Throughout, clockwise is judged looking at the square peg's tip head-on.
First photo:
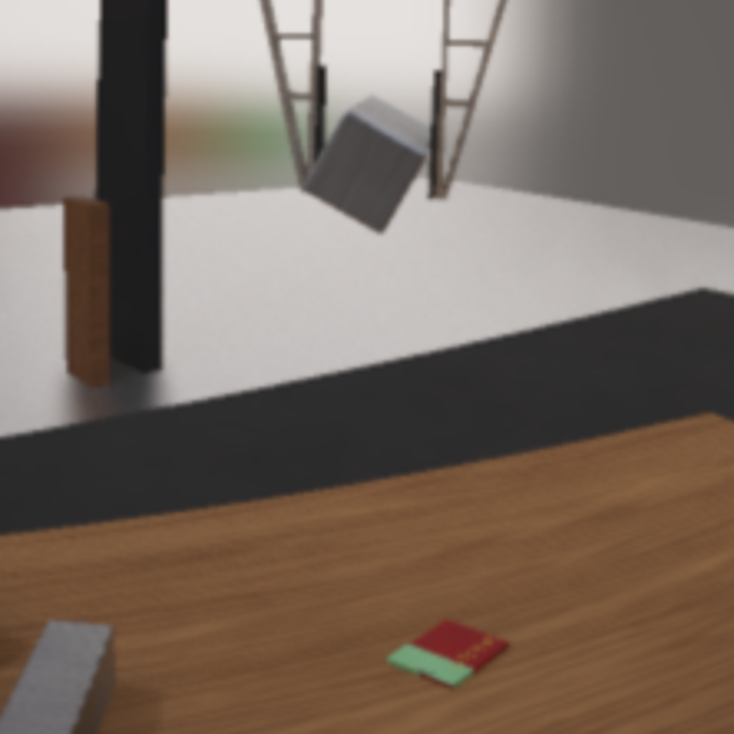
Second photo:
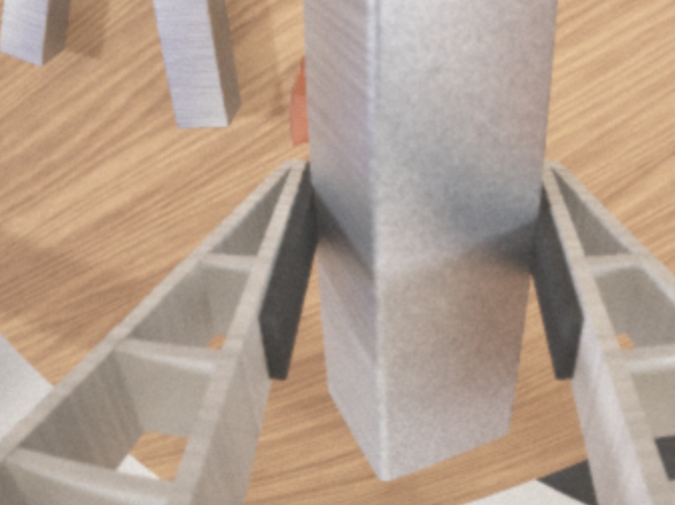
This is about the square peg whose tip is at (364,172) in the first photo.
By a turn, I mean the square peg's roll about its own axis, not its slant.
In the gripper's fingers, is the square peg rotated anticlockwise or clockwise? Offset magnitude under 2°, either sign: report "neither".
clockwise
